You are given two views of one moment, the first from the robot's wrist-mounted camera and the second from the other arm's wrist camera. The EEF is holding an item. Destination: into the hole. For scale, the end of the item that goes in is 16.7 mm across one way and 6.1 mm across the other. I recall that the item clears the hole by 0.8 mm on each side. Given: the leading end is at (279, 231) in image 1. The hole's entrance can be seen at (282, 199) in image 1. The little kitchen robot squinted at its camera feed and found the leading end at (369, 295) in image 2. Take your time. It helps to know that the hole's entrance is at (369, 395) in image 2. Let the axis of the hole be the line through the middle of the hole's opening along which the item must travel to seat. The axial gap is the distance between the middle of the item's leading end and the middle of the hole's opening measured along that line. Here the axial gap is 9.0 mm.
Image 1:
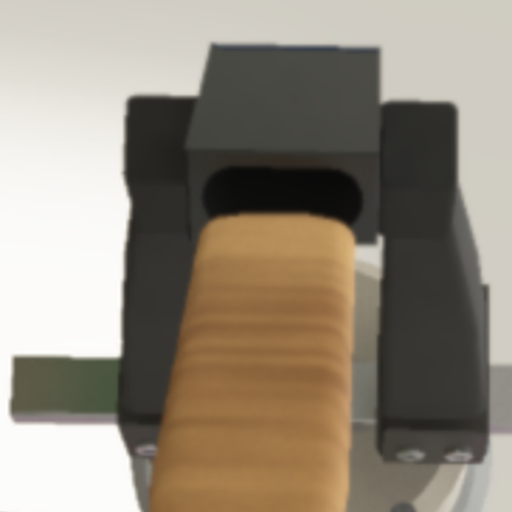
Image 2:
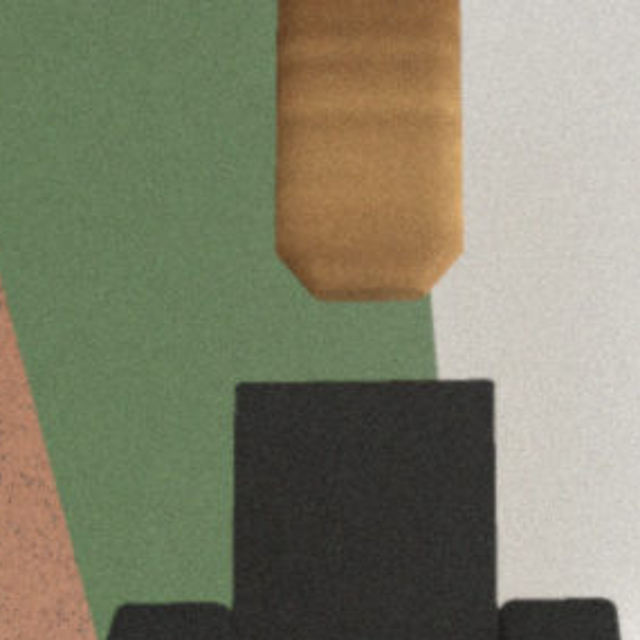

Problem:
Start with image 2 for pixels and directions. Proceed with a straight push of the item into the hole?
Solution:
Yes. It's lined up and straight, so slide it straight in.
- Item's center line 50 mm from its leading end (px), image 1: (252, 458)
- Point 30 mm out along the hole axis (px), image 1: (269, 314)
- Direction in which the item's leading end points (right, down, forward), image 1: [0.00, -0.57, 0.82]
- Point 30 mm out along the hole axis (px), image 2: (368, 70)
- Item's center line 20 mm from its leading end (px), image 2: (368, 81)
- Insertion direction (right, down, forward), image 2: [0.01, 0.99, -0.14]
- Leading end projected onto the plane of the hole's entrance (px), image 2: (369, 395)
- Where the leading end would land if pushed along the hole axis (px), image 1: (282, 199)

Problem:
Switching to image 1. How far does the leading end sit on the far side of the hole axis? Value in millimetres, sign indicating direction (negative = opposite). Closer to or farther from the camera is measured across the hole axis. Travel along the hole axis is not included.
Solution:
0.0
